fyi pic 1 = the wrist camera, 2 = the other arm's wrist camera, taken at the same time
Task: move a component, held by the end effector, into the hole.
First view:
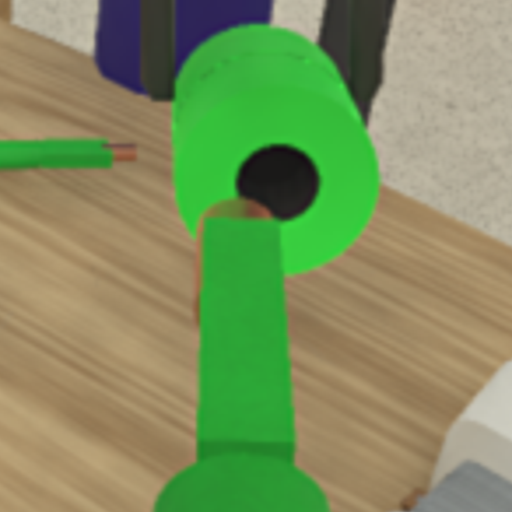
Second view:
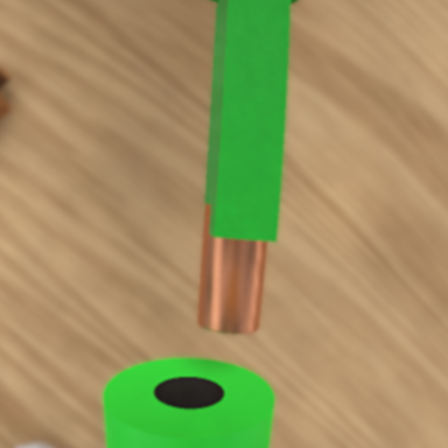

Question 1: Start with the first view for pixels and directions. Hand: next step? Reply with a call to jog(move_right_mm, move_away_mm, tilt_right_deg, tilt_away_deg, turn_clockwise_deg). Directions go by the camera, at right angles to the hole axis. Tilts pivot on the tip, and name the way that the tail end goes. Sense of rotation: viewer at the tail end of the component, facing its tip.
jog(4.4, -0.8, 4, -5, 0)
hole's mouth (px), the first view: (277, 183)
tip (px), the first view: (236, 231)
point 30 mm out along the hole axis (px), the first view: (317, 340)
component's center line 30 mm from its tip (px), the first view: (240, 450)
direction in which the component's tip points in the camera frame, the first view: [0.00, -0.64, 0.77]
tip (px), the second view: (228, 326)
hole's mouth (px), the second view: (189, 391)
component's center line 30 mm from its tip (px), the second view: (247, 47)
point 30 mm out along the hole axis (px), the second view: (195, 101)
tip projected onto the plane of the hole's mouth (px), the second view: (224, 384)
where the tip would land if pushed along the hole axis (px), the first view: (231, 201)
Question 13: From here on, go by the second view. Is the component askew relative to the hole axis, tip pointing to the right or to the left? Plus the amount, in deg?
left, 2°
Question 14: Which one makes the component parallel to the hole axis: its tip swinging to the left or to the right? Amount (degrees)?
right, 2°
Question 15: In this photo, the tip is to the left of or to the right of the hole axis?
right
